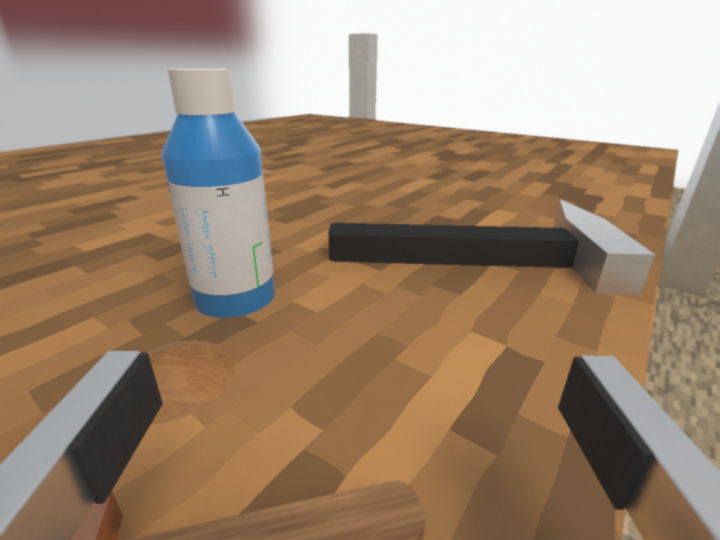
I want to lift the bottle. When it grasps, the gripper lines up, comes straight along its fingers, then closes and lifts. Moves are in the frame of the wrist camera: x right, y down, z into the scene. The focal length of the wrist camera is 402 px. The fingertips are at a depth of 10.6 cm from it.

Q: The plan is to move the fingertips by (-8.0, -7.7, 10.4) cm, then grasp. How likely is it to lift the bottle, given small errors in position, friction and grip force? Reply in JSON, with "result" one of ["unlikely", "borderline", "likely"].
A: {"result": "likely"}

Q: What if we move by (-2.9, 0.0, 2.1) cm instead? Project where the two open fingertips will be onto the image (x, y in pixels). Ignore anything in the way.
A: (99, 360) and (440, 363)

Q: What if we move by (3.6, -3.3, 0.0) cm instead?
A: (291, 254) and (699, 258)

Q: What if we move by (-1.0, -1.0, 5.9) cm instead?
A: (204, 316) and (466, 318)

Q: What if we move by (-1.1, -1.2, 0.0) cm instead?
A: (115, 332) and (523, 336)

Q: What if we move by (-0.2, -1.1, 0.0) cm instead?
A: (149, 336) and (557, 340)
